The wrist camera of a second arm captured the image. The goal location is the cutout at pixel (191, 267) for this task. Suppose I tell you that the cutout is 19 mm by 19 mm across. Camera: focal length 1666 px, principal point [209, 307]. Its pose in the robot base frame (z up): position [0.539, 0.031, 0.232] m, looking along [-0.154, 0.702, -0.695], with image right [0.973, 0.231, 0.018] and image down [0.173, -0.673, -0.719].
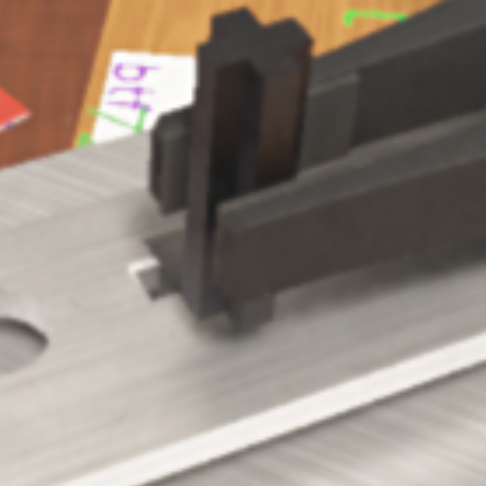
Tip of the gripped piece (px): [232, 294]
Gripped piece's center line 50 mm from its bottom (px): [253, 62]
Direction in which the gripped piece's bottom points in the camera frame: [-0.05, 0.69, 0.73]
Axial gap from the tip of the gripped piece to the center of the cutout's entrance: 7 mm
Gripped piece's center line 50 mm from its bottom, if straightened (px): [242, 52]
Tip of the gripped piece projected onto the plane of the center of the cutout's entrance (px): [231, 325]
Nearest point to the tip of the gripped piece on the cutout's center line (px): [191, 236]
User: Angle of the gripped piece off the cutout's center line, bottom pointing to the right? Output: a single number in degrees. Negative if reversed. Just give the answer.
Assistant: -2
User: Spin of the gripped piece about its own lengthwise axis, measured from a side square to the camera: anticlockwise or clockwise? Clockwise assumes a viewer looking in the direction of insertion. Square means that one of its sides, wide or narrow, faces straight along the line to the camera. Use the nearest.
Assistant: Anticlockwise
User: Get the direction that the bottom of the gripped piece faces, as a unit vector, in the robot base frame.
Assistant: [-0.04, 0.04, -1.00]
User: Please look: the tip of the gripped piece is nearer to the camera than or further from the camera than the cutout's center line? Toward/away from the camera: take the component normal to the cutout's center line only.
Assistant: Nearer
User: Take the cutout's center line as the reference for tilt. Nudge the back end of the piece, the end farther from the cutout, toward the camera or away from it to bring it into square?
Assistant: Away from it
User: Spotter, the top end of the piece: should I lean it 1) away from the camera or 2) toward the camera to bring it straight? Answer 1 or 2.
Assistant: 1
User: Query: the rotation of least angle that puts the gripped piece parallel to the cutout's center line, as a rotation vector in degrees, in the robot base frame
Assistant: [-2, -2, 0]
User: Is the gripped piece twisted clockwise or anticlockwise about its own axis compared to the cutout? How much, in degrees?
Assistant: Anticlockwise, 2°
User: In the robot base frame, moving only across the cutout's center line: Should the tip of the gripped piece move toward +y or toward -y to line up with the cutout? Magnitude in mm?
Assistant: +y, 13 mm
